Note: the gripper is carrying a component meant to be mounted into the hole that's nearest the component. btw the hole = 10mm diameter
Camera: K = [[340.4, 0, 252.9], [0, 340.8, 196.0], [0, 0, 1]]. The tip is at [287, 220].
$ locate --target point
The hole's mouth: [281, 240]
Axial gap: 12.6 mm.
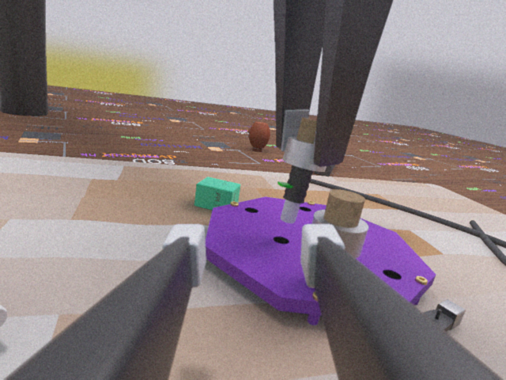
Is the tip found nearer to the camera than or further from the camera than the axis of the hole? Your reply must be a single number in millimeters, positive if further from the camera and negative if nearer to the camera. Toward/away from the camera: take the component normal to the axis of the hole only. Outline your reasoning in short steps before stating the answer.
Tip at [287, 220], hole at [281, 240]
Gap along the axis ≈ 12.6 mm
Pushed straight in, it lands at [283, 239]
Its miss has a component of 0.9 px further from the camera
Scale that way ≈ 0.72 px/mm
Offset = 0.9 / 0.72 = 1.2 mm
Answer: +1.2
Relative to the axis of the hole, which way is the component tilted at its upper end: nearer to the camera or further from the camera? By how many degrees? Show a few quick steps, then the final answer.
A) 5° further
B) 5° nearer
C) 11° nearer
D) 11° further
If it were straight, the component would be seen about 68° from end-on
It's seen about 73° from end-on
Its upper end leans 73 - 68 = 5° further from the camera, so its tip points nearer to the camera
Answer: A
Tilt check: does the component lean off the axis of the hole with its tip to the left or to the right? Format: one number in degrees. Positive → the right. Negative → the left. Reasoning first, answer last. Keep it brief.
Tip at [287, 220]
50 mm back along its center line: [311, 137]
If it were straight, that would be at [304, 136]
The difference has a component of 7.1 px to the right
At about 1.85 px/mm, that's 7.1 / 1.85 = 3.8 mm
Its upper end leans asin(3.8 / 50) = 4° that way, so its tip points to the left
Answer: -4
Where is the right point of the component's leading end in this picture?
[294, 222]
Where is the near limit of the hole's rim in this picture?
[280, 243]
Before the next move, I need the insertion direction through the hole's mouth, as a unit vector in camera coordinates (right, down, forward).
[-0.15, 0.93, 0.33]
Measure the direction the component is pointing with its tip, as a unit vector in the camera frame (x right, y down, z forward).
[-0.24, 0.94, 0.26]
